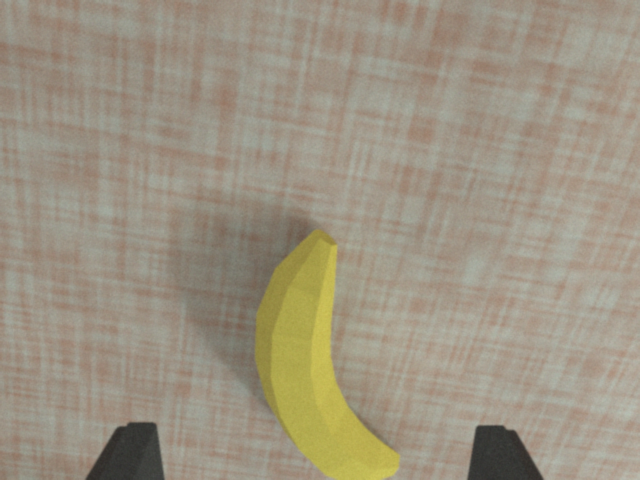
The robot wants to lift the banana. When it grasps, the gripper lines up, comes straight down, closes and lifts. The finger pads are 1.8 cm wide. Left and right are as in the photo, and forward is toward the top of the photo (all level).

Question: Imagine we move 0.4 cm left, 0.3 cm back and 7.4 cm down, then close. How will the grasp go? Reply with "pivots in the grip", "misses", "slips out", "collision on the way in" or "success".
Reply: misses

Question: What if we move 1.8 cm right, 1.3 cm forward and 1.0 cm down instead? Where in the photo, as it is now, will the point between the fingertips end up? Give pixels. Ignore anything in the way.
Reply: (399, 377)

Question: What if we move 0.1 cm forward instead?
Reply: (316, 455)
